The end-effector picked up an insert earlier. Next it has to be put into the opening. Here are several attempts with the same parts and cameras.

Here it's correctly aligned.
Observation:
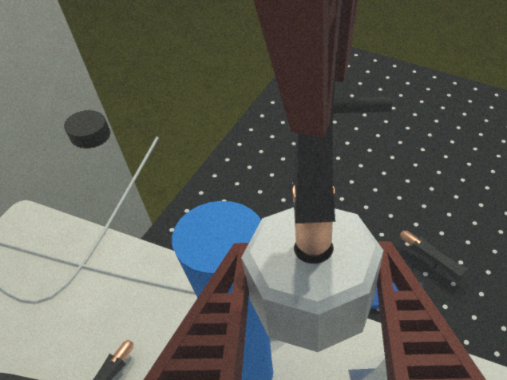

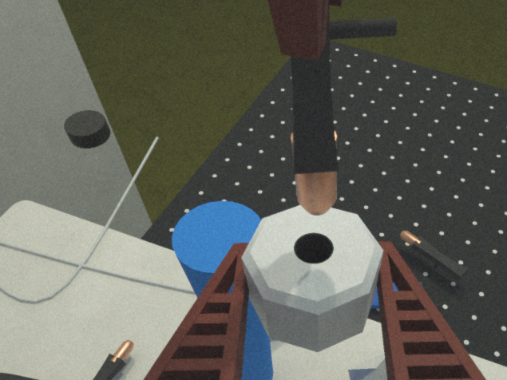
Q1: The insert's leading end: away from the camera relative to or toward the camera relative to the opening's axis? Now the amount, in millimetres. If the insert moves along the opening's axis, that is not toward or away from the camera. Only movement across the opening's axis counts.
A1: 1.3 mm away
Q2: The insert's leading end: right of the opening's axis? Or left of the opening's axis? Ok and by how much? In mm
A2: 0.6 mm right
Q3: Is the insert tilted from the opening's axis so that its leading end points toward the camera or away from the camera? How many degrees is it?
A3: 1° away
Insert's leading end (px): [317, 206]
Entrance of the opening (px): [313, 248]

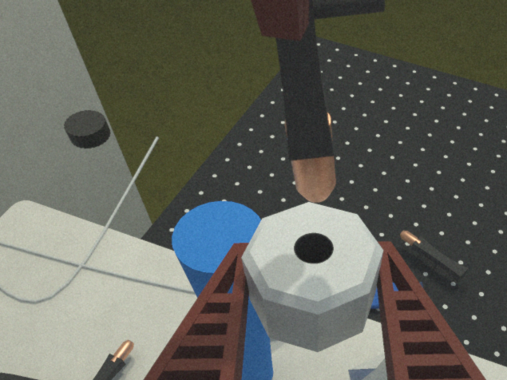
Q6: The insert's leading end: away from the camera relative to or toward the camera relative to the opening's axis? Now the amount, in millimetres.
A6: 2.1 mm away
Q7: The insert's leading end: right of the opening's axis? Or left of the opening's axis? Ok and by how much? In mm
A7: 0.5 mm right
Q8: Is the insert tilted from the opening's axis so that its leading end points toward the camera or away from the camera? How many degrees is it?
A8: 2° away
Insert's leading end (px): [316, 192]
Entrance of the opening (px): [313, 248]

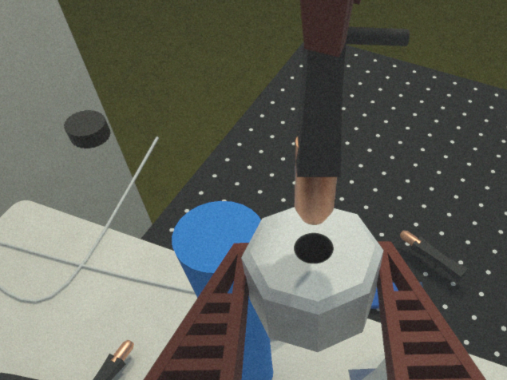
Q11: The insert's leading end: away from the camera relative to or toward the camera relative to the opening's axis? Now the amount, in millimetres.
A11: 0.0 mm
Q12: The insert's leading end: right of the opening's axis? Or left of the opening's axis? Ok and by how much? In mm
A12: 0.0 mm
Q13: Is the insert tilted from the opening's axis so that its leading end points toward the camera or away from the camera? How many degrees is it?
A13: 5° toward
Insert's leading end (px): [313, 216]
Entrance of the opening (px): [313, 248]
